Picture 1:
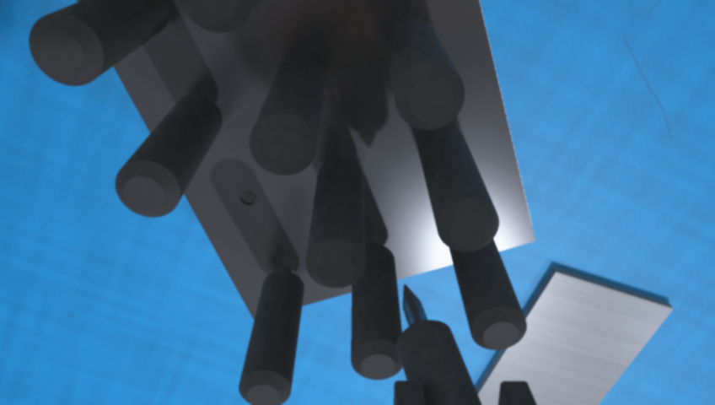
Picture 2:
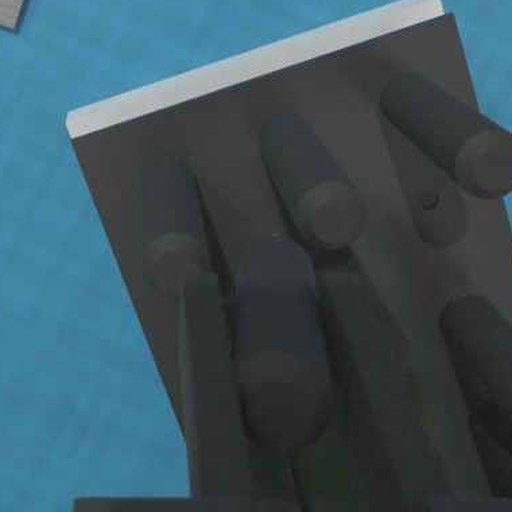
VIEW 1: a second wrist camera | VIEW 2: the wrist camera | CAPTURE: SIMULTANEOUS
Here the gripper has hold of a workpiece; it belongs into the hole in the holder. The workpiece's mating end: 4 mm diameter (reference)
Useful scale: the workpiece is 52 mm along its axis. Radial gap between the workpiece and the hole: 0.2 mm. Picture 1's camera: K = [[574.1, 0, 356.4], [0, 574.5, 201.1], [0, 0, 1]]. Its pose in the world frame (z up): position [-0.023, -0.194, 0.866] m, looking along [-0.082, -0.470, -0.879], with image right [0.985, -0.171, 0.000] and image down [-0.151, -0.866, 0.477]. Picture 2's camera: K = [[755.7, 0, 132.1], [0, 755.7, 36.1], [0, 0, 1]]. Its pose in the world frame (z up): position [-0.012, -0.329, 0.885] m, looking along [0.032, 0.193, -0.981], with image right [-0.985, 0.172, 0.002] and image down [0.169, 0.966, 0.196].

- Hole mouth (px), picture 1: [248, 197]
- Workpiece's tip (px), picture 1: [404, 285]
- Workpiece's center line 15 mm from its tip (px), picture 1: [423, 338]
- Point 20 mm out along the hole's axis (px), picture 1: [233, 240]
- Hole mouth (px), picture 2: [428, 200]
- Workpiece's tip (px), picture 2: [274, 235]
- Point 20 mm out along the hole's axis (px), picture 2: [471, 245]
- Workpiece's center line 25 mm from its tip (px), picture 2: [276, 298]
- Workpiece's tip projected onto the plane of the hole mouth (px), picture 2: [248, 172]
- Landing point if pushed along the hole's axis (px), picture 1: [396, 218]
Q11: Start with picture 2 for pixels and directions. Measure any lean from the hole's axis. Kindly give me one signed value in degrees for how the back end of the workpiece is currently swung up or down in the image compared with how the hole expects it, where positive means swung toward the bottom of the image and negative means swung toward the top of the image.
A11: -6°
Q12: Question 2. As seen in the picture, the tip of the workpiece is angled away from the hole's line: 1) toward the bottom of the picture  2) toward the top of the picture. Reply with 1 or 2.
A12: 1
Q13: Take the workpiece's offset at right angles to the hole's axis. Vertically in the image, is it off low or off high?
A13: High
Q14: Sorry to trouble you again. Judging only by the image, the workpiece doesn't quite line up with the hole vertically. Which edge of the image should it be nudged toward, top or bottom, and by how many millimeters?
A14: Bottom, 6 mm
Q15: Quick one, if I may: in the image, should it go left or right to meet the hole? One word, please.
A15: right
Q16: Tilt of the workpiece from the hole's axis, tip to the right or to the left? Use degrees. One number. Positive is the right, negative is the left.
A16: +10
